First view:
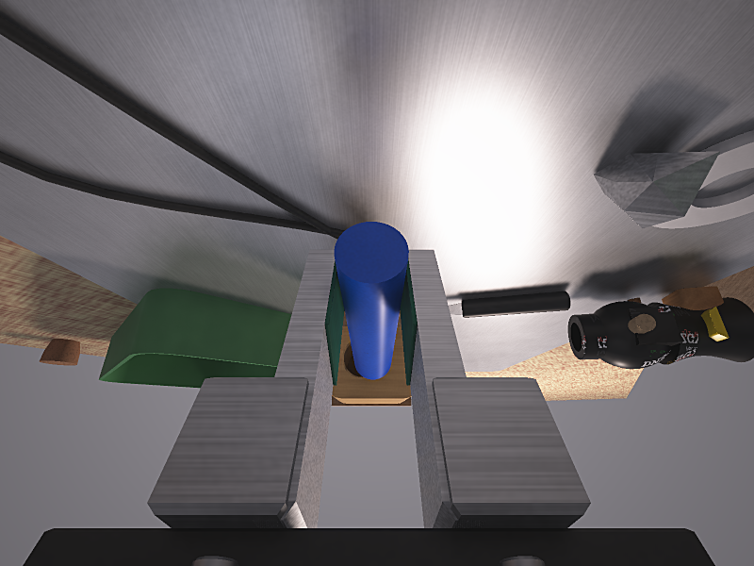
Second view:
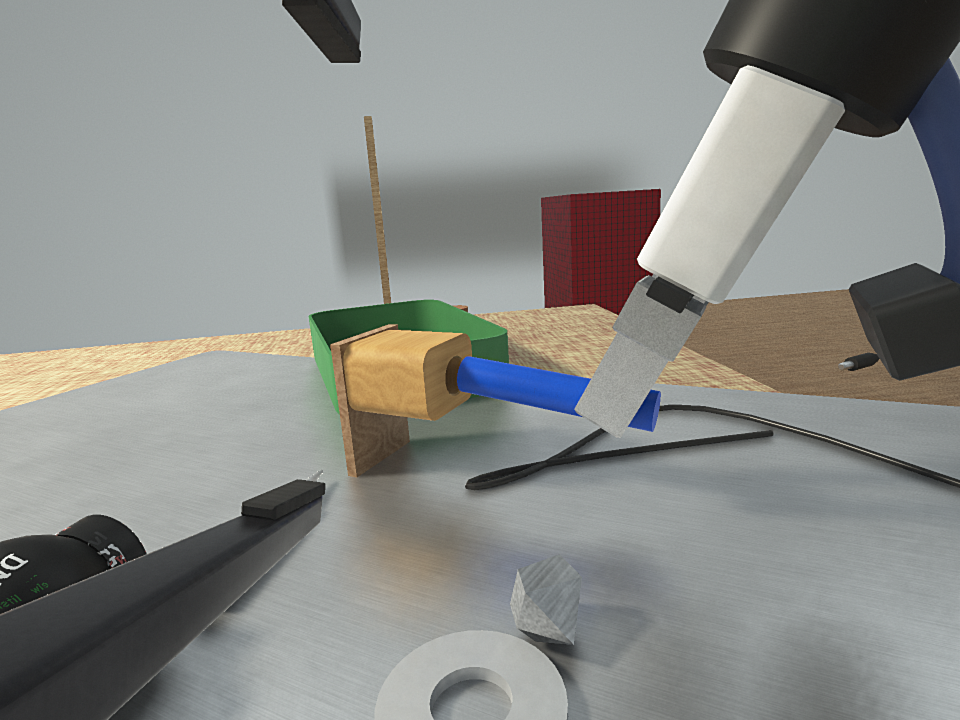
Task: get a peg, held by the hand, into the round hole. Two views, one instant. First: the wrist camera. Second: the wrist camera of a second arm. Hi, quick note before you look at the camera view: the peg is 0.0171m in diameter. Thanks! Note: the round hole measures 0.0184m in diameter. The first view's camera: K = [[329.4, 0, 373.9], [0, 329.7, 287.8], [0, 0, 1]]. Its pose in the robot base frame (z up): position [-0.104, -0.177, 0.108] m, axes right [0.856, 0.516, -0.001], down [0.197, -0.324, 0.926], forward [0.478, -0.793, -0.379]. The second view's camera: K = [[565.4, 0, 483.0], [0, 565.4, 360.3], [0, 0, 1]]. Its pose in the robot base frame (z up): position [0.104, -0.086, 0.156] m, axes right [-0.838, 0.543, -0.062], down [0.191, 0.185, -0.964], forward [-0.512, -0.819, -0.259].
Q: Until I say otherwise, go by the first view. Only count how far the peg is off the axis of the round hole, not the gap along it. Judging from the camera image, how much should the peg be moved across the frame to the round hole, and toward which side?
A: 5.1 mm toward the left
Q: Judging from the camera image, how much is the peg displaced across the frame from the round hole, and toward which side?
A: 5.1 mm toward the right
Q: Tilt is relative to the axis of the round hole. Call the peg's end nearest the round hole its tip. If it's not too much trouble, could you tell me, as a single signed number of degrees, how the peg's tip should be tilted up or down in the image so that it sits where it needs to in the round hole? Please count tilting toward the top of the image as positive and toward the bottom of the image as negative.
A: +6°
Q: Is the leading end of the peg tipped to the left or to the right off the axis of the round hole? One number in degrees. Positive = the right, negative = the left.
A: 1
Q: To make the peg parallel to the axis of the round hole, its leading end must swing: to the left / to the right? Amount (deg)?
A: left, 1°
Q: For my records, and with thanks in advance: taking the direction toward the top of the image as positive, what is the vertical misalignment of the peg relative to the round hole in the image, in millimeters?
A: -3.1 mm
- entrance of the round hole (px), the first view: (362, 357)
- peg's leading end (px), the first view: (372, 361)
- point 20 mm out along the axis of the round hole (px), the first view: (361, 349)
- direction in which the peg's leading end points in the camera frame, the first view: [0.00, 0.48, 0.88]
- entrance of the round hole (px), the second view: (455, 375)
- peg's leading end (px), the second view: (465, 373)
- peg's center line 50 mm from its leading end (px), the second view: (566, 393)
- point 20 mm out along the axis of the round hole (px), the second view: (492, 379)
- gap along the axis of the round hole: 8.6 mm
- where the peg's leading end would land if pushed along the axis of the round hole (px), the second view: (450, 372)
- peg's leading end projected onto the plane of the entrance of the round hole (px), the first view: (372, 364)
